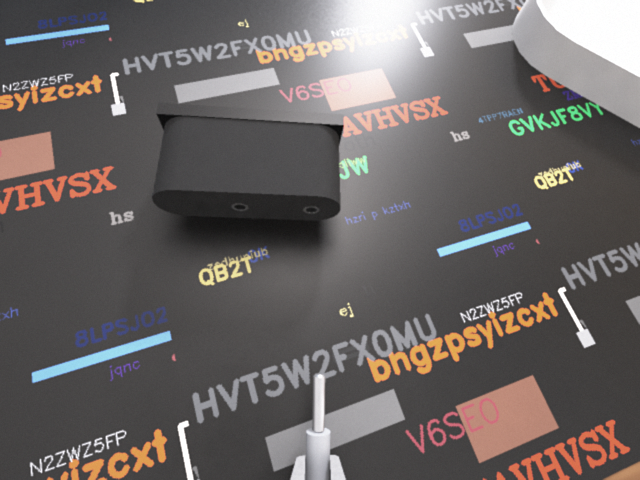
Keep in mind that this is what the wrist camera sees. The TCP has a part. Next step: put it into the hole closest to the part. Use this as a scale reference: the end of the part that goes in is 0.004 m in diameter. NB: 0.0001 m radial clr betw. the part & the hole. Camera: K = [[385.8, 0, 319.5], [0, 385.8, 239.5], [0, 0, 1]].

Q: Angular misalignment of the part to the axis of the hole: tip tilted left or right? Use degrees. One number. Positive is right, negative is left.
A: 1
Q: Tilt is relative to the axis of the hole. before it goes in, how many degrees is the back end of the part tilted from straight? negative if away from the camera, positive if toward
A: -15°
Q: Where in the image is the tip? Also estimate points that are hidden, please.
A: (319, 374)
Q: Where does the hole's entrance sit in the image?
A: (311, 209)
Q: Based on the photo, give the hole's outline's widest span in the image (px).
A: 11
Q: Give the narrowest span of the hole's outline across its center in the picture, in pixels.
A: 5
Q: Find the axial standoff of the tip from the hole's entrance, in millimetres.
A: 60.0
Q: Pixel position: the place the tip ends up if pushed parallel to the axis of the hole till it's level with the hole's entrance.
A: (318, 210)
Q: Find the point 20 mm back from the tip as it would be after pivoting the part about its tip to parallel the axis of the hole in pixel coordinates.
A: (319, 442)
